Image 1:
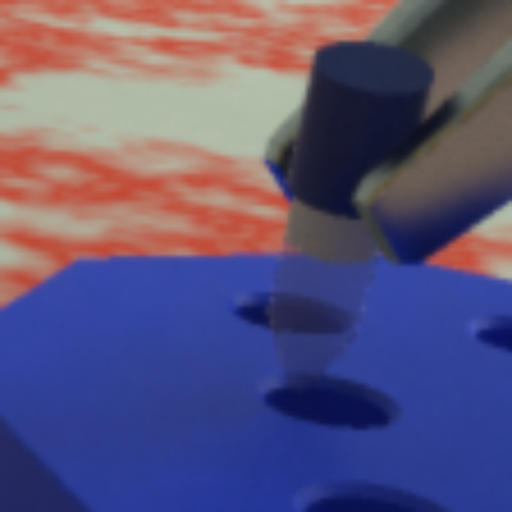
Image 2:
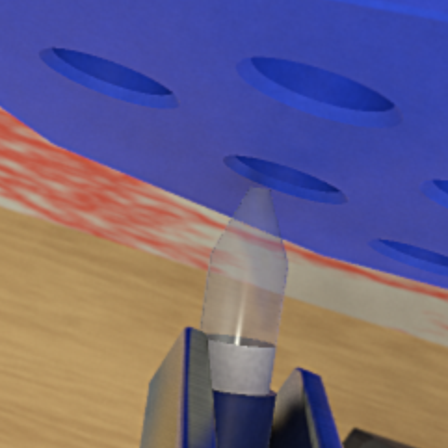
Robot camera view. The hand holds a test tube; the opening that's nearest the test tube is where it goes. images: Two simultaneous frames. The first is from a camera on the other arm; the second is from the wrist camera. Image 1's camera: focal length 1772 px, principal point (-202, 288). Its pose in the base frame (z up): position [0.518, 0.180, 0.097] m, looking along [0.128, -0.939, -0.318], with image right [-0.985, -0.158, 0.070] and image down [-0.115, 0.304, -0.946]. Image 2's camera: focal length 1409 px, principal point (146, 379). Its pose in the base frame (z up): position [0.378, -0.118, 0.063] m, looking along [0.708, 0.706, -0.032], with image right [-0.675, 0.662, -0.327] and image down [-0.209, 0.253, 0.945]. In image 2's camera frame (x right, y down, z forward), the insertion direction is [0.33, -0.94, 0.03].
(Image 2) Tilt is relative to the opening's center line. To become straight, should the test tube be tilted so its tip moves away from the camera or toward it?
It should be tilted so its tip moves away from the camera.

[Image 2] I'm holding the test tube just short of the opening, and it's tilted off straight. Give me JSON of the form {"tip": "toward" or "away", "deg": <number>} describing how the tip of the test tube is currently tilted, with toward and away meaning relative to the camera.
{"tip": "toward", "deg": 11}

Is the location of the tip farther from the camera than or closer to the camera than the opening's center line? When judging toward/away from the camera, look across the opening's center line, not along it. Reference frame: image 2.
Farther

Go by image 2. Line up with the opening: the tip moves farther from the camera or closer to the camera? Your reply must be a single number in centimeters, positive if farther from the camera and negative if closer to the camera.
-0.2

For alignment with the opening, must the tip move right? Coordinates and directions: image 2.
Yes

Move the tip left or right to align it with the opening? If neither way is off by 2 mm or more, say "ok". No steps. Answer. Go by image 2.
Right
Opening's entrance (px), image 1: (327, 400)
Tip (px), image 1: (298, 383)
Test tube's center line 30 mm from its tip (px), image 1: (358, 131)
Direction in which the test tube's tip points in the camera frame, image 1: [-0.04, 0.83, 0.55]
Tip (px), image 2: (260, 188)
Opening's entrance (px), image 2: (285, 180)
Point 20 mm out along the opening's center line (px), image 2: (228, 345)
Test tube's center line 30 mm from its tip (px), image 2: (222, 440)
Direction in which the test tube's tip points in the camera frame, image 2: [0.14, -0.98, -0.14]
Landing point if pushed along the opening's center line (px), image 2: (263, 177)
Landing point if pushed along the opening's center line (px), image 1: (296, 395)

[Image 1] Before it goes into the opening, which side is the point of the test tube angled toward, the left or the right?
It's angled toward the left.
